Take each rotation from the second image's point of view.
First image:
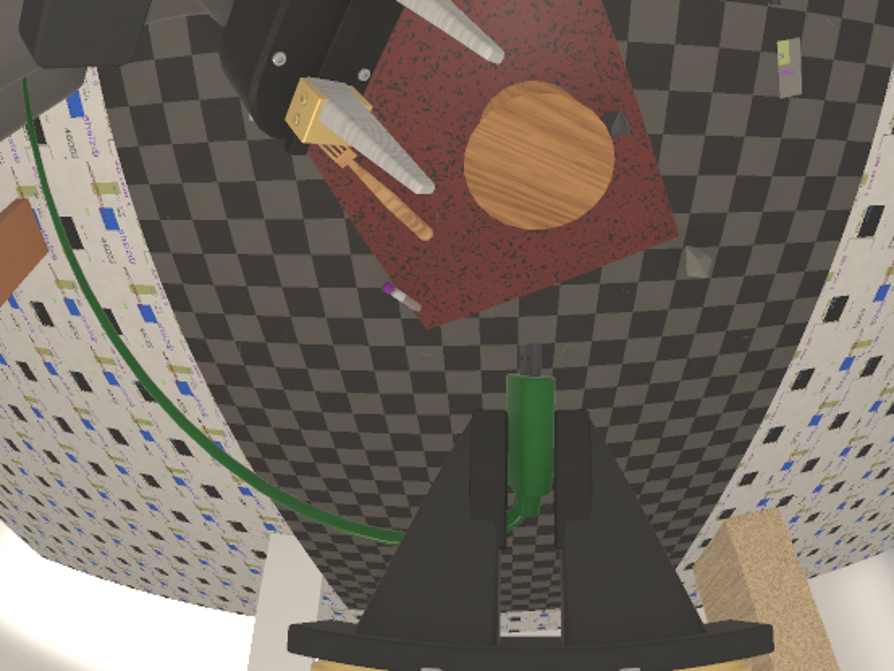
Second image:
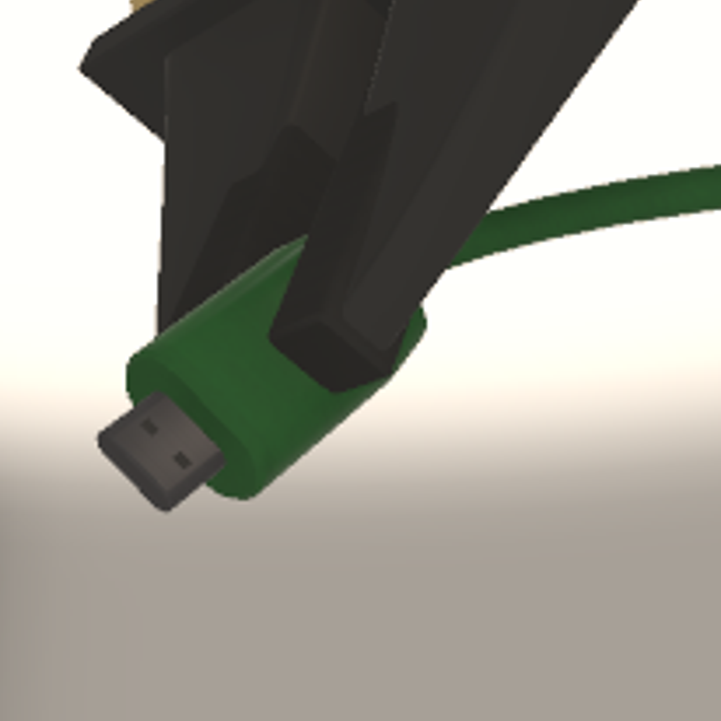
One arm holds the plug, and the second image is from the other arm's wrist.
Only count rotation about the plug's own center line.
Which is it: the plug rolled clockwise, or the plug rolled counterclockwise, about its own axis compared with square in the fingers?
Counterclockwise
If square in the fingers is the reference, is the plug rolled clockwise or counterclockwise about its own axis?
Counterclockwise
